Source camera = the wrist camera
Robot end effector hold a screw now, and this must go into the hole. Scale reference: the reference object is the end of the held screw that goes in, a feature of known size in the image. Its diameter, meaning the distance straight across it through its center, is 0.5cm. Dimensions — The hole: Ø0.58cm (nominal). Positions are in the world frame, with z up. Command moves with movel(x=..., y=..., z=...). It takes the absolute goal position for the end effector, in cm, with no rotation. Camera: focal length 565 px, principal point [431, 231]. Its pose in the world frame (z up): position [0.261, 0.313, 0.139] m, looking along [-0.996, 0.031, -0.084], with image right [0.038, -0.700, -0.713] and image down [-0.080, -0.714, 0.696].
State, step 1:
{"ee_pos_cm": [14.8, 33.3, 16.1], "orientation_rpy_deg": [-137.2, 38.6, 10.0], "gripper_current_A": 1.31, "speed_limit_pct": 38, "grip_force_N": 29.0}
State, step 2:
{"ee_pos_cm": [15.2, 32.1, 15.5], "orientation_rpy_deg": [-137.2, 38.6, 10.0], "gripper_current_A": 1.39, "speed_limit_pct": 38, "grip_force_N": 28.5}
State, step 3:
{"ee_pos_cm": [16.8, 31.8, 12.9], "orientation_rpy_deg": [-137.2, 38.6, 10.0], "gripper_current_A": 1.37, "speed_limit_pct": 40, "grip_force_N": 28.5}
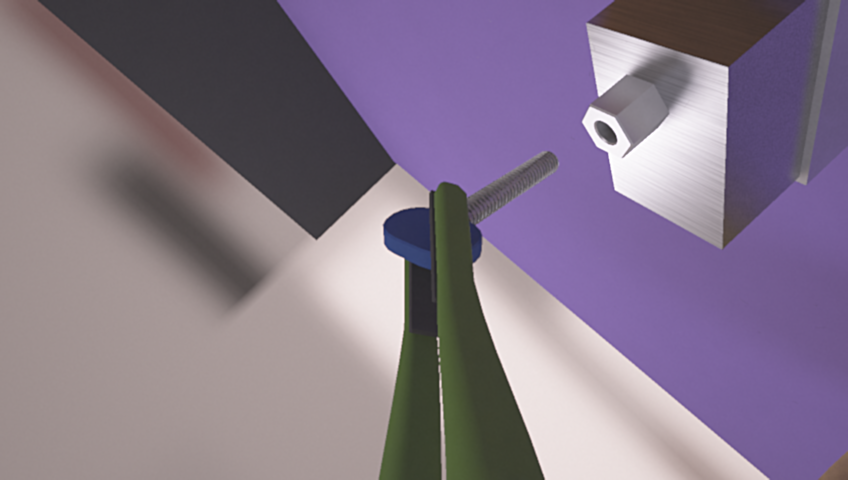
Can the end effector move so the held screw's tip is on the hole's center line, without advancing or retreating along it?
movel(x=16.9, y=31.5, z=12.9)

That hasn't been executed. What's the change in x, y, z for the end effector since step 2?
[1.6, -0.3, -2.6]

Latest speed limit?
40%

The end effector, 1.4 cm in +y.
movel(x=16.8, y=33.2, z=12.9)
